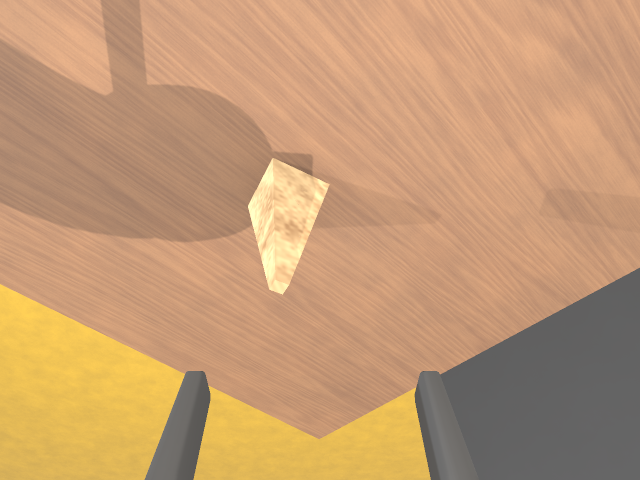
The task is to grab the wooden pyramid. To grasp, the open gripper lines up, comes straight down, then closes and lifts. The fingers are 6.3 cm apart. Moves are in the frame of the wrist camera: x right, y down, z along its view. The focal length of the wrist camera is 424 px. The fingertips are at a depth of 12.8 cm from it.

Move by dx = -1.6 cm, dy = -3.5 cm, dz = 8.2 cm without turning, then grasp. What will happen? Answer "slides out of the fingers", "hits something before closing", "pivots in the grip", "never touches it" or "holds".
holds
